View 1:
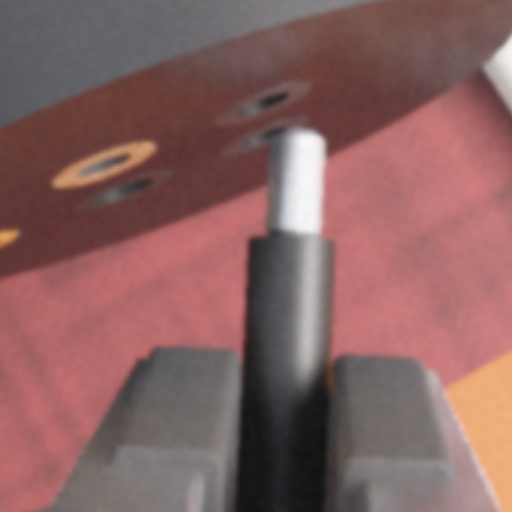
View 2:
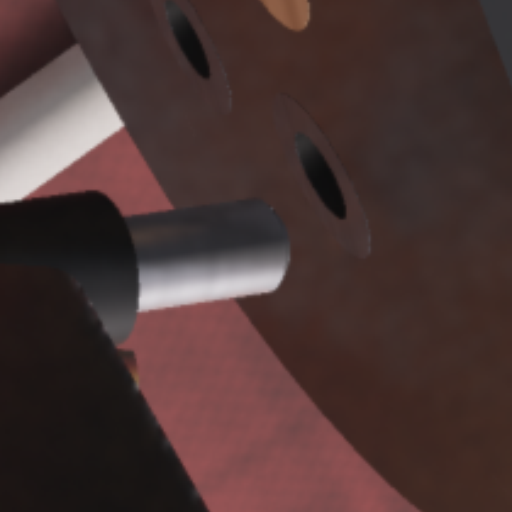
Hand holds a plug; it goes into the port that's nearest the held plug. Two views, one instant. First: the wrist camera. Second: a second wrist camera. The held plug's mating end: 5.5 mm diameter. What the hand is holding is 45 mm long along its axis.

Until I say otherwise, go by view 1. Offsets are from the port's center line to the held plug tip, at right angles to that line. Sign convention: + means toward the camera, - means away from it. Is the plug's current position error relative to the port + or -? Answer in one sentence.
The error is +.
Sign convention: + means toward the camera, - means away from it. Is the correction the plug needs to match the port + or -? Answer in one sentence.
The correction is -.
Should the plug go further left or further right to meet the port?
left
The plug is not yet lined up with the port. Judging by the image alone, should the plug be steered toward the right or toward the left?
Toward the left
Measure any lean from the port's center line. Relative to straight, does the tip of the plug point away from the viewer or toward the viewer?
away
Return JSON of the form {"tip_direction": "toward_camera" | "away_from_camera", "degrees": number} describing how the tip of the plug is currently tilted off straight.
{"tip_direction": "away_from_camera", "degrees": 3.5}
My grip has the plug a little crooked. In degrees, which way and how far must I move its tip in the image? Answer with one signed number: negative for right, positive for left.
23.9°
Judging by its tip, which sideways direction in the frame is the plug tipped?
Right
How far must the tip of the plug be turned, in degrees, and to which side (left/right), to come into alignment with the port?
23.9 degrees, left
